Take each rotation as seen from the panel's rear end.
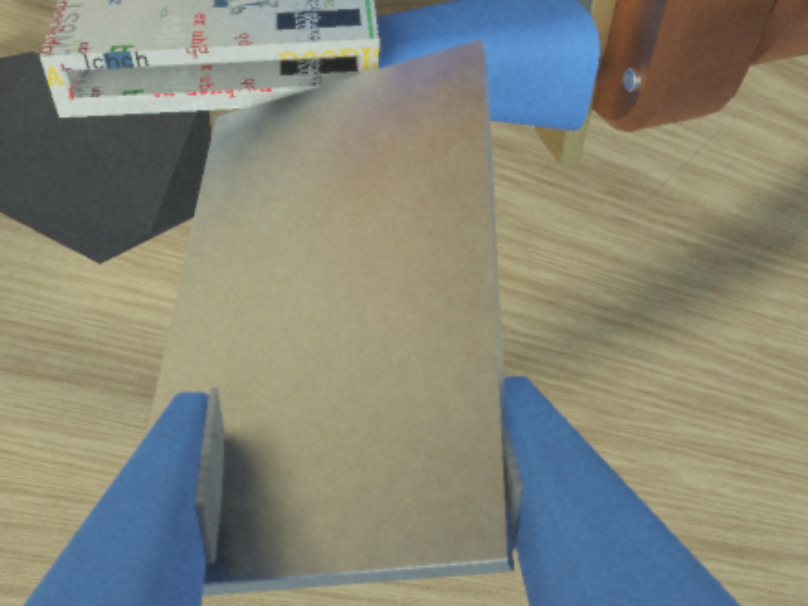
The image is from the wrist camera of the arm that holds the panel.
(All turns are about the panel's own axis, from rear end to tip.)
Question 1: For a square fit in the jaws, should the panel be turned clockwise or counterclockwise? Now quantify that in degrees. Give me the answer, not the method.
clockwise, 20 deg
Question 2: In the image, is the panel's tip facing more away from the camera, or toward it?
away
